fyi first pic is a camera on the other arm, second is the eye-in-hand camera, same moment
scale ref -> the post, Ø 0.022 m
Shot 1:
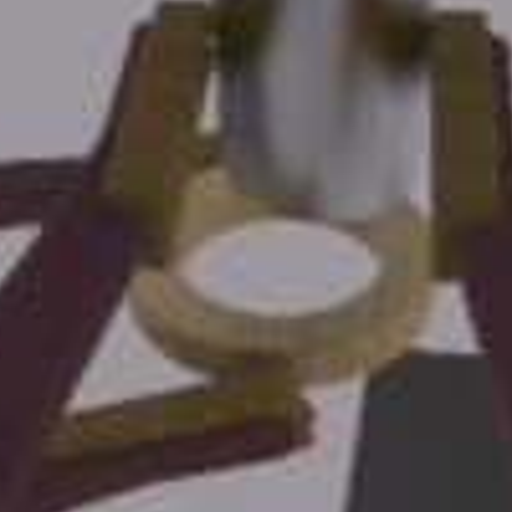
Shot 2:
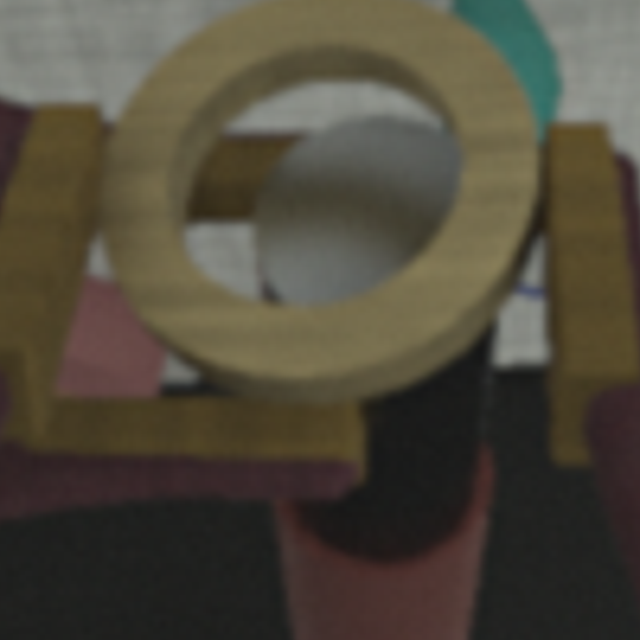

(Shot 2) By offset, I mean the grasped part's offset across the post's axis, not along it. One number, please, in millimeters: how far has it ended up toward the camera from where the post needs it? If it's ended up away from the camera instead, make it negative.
+4.1 mm

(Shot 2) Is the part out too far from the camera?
No

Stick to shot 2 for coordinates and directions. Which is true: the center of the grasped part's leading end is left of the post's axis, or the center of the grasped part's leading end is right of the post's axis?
left

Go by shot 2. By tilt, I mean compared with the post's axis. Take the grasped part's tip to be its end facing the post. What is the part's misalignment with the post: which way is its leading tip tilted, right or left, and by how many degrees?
Right, 9 degrees
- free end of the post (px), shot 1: (322, 147)
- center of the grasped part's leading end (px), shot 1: (281, 246)
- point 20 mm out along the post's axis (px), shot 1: (324, 271)
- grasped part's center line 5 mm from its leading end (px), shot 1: (281, 281)
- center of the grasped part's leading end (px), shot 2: (326, 204)
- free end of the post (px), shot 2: (381, 225)
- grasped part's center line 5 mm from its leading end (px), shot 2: (314, 172)
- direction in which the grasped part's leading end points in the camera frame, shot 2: [0.13, 0.59, 0.80]
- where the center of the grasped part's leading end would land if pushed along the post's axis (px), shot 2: (329, 269)
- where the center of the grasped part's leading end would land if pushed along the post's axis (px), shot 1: (278, 174)
